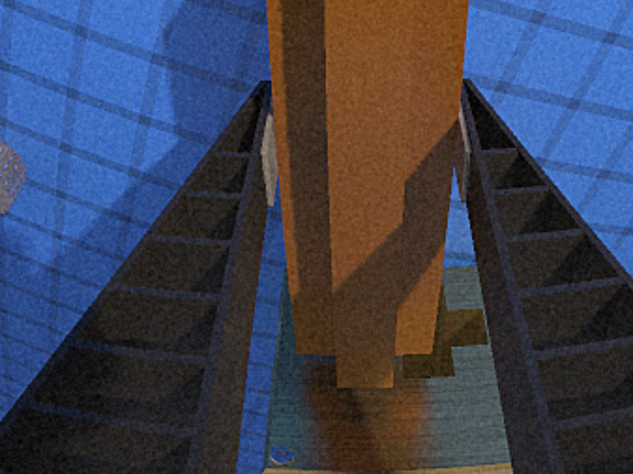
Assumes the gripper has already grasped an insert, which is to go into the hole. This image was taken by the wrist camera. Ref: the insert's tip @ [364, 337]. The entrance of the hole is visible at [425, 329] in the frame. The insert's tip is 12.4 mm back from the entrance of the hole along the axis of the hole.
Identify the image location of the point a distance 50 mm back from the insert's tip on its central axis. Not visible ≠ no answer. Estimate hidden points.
[364, 231]
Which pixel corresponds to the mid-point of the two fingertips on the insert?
[365, 107]
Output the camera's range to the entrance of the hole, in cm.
23.8 cm
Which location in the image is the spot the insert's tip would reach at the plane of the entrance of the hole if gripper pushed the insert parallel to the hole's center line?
[364, 357]
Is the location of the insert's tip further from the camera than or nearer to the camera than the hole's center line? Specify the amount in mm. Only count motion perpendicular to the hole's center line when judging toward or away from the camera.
Nearer, 12.3 mm
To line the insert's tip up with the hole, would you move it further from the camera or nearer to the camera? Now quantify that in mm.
Further, 12.3 mm
